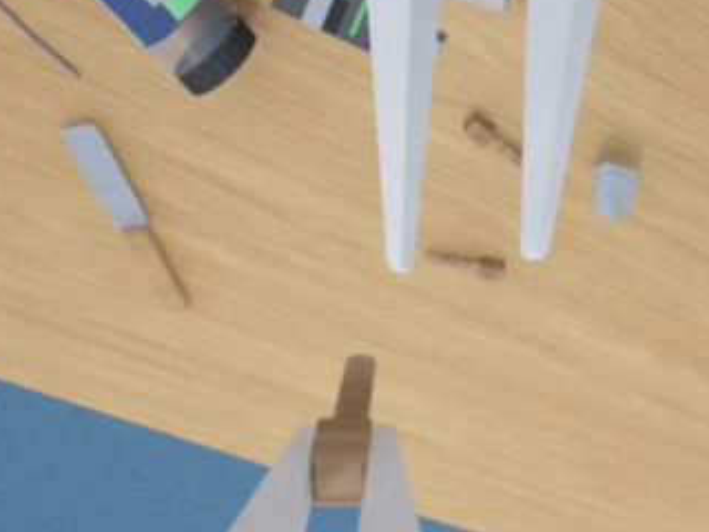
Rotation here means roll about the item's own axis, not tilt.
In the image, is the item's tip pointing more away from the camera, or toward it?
Away
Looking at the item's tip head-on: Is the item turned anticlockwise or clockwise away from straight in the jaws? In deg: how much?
0.0°
